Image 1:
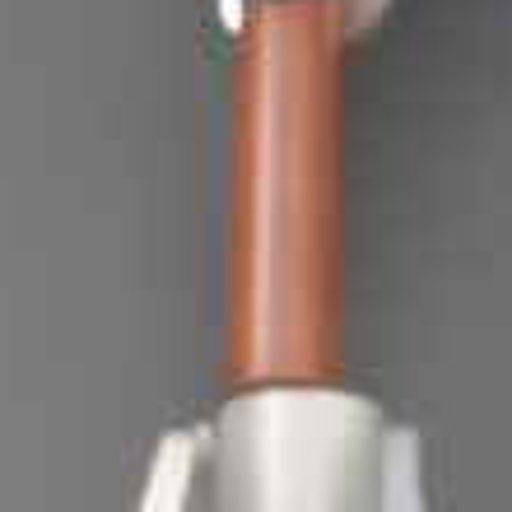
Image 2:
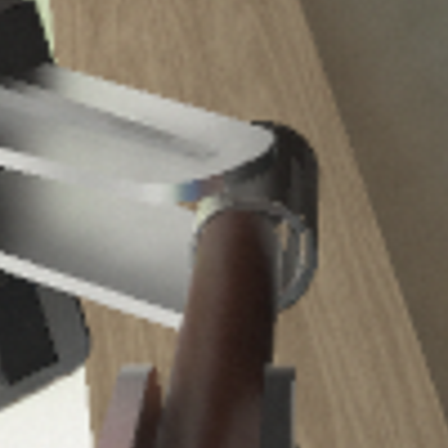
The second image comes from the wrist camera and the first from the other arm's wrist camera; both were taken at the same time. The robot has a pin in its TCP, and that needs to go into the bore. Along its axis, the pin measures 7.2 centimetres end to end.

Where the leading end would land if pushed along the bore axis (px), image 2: (241, 243)
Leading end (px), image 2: (240, 248)
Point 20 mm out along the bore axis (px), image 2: (246, 316)
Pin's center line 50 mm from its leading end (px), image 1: (285, 18)
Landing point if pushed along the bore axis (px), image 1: (277, 413)
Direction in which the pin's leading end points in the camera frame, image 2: [-0.02, -0.36, 0.93]
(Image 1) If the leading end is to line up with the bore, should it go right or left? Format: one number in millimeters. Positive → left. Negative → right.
-2.7
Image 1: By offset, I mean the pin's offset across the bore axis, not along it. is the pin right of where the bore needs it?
no
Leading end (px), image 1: (278, 395)
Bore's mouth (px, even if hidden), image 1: (301, 416)
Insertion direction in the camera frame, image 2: [-0.02, -0.36, 0.93]
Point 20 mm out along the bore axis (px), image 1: (304, 254)
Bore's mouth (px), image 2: (254, 257)
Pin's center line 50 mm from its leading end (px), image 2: (214, 422)
